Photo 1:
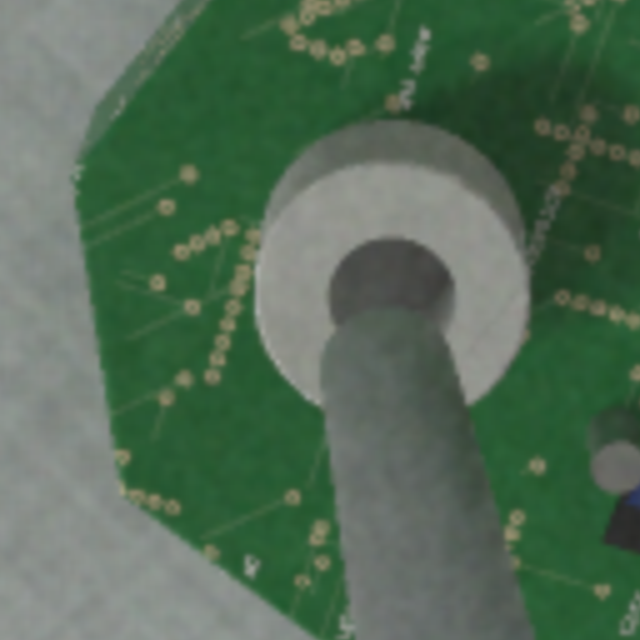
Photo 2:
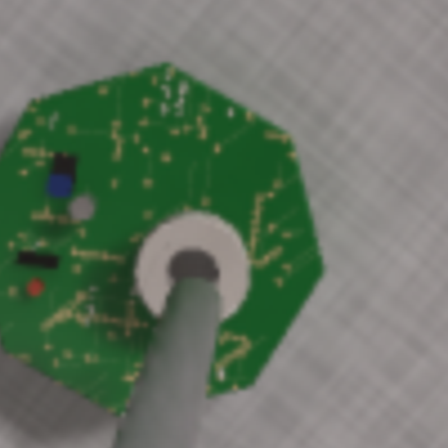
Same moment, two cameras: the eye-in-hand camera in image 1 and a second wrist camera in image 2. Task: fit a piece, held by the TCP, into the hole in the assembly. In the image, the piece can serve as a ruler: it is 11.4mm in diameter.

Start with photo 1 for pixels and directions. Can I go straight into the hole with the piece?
No. Tilt the piece's rear end 4 degrees left and 4 degrees farther from the camera, pivoting on its tip. Move the piece 2.2 mm farther from the camera. Then guide it straight in.
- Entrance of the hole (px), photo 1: [392, 299]
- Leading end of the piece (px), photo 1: [387, 373]
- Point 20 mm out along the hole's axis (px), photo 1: [390, 386]
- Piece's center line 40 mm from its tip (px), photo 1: [426, 559]
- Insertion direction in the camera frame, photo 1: [-0.03, -0.56, 0.83]
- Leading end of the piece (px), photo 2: [194, 303]
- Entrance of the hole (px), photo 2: [192, 274]
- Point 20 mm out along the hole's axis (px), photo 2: [191, 291]
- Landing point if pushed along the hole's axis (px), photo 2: [195, 283]
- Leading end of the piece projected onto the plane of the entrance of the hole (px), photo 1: [389, 276]
